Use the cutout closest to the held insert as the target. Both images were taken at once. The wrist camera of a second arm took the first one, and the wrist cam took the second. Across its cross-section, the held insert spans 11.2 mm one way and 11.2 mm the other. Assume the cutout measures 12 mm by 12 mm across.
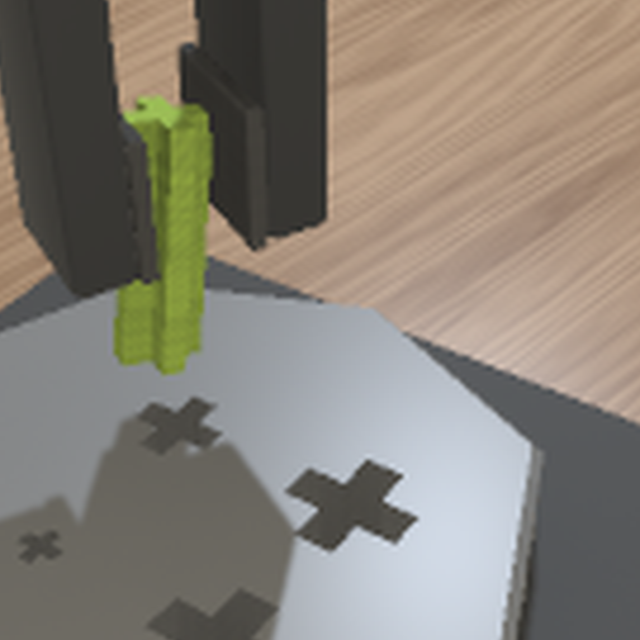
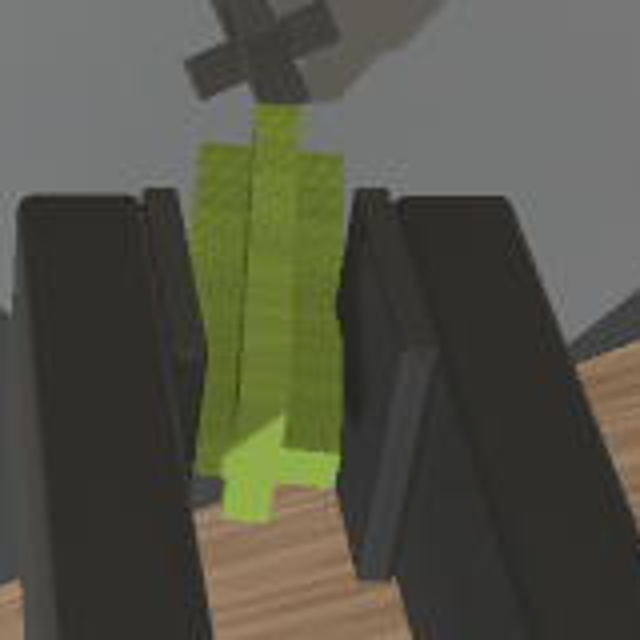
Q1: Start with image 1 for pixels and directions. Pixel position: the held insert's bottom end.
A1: (157, 353)
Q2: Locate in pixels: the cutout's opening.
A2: (178, 425)
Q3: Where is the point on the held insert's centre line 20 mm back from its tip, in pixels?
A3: (162, 216)
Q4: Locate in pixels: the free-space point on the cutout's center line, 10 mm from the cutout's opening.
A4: (172, 367)
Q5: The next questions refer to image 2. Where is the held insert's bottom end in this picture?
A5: (269, 165)
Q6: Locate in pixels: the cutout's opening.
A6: (261, 50)
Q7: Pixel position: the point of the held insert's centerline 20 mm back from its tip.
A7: (260, 332)
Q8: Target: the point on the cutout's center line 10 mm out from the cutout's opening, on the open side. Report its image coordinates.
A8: (278, 116)
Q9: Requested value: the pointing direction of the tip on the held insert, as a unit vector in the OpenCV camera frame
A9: [0.12, -0.73, 0.67]
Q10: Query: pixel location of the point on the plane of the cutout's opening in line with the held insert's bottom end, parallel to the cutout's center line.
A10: (255, 107)
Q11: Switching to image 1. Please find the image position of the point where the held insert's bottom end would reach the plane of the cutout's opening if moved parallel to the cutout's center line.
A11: (163, 404)
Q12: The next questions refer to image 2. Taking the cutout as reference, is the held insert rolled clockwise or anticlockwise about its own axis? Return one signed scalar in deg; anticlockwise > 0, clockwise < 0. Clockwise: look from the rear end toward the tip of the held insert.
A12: -28
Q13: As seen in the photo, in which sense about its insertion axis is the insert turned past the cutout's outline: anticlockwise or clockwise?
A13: clockwise
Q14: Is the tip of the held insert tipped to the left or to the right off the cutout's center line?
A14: right
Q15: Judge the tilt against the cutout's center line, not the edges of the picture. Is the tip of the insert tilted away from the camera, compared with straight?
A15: No
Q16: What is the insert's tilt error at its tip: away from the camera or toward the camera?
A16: The tip is off by 2° toward the camera.
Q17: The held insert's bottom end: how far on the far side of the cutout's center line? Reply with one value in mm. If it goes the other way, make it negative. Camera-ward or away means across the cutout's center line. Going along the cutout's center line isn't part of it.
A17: 4.8
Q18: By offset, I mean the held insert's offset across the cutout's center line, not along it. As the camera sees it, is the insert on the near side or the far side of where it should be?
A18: the far side
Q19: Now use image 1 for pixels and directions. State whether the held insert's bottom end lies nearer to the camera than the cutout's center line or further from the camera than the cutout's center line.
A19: further
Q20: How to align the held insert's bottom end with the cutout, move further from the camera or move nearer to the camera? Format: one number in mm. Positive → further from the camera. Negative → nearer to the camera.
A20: -4.8
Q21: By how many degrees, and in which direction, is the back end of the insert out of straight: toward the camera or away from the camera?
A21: 8°, away from the camera
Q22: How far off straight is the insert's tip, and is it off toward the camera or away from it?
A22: 8°, toward the camera
